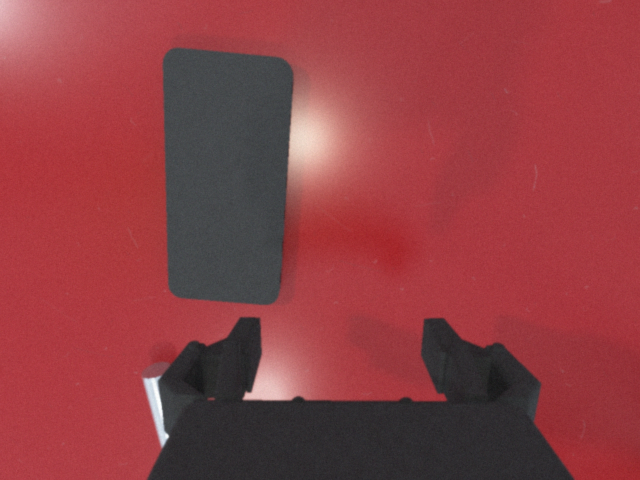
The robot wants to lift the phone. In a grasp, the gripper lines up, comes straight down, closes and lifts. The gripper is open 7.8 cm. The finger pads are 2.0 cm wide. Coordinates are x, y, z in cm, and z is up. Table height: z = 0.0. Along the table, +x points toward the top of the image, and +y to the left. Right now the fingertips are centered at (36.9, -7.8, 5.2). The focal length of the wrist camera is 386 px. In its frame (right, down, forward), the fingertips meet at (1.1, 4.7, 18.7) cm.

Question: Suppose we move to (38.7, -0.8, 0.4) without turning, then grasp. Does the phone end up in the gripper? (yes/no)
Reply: yes

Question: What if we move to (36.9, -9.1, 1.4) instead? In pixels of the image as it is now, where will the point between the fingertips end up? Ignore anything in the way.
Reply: (359, 302)

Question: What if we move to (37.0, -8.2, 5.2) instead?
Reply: (349, 334)

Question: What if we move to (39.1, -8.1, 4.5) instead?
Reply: (346, 287)

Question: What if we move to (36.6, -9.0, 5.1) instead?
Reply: (366, 340)
